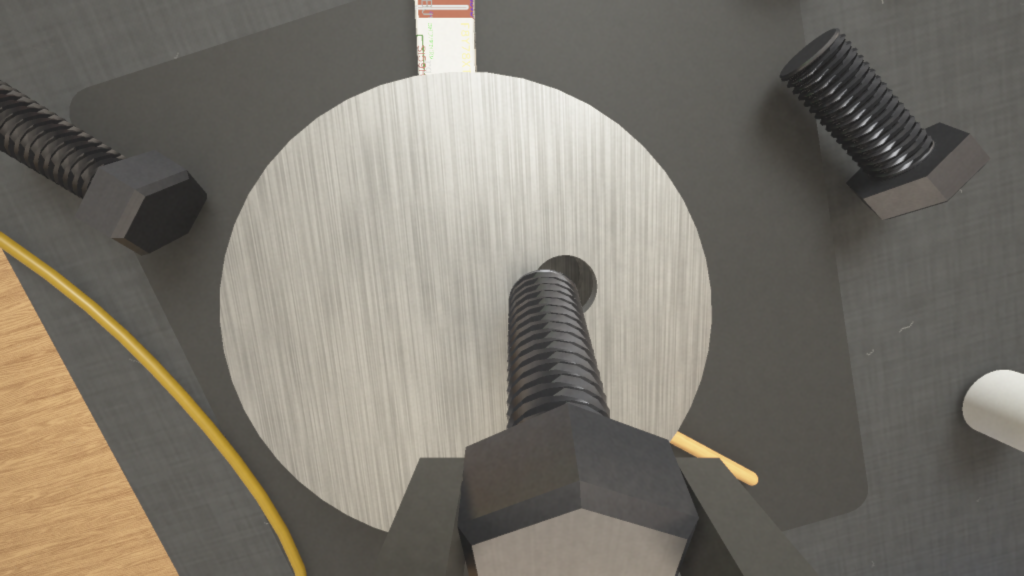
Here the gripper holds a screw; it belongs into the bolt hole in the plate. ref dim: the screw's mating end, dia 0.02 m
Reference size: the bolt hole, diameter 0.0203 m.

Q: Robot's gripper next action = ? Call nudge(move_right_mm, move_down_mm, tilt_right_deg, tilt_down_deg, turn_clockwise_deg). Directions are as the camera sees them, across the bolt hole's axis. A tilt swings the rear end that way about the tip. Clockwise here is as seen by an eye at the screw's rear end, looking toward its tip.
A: nudge(7.6, -1.0, 2, -21, 0)
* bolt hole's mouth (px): (564, 288)
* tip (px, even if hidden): (543, 298)
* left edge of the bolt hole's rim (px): (531, 288)
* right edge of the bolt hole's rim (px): (597, 287)
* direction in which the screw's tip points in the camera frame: [0.00, -0.53, 0.85]
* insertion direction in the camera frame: [-0.03, -0.19, 0.98]
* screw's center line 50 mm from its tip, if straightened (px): (578, 366)
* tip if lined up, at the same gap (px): (570, 294)
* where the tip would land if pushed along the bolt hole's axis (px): (539, 291)
